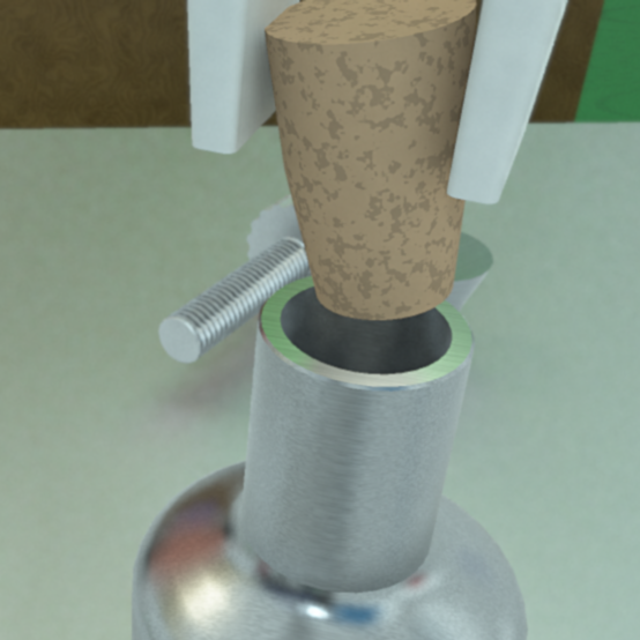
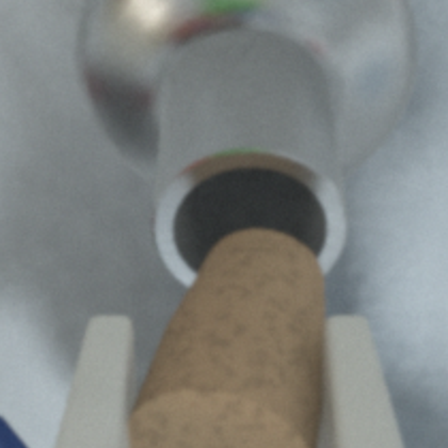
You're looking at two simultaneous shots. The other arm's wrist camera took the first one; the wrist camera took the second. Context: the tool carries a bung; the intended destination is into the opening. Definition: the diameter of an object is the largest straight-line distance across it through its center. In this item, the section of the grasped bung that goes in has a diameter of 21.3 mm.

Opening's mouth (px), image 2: (250, 231)

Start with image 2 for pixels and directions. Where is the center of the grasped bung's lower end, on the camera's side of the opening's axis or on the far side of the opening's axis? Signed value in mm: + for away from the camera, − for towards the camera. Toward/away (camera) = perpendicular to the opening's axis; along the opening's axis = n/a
2.3

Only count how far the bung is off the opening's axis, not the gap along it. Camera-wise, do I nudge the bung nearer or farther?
nearer
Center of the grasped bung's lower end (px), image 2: (264, 277)
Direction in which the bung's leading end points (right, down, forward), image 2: [0.19, -0.60, 0.78]
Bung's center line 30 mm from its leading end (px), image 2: (222, 437)
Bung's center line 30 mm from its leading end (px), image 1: (369, 47)
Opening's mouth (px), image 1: (365, 324)
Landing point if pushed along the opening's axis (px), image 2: (263, 244)
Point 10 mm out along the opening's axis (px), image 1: (375, 257)
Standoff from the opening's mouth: 7.5 mm
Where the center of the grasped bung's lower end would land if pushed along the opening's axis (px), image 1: (375, 337)

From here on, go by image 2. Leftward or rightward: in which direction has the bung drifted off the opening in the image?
Rightward

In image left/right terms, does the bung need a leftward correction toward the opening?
Yes
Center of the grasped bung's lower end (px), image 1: (383, 286)
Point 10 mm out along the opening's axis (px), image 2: (251, 276)
